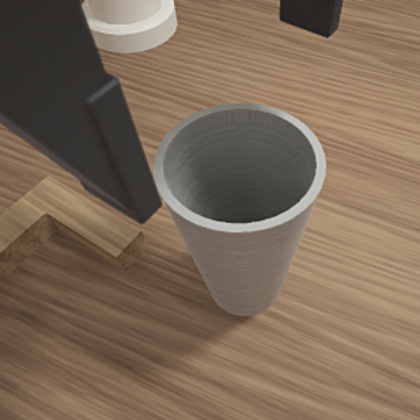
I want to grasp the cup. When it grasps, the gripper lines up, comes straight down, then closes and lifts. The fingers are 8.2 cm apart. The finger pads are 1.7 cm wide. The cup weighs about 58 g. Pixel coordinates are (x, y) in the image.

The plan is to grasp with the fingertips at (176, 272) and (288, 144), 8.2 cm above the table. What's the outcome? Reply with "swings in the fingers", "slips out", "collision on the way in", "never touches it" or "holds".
holds
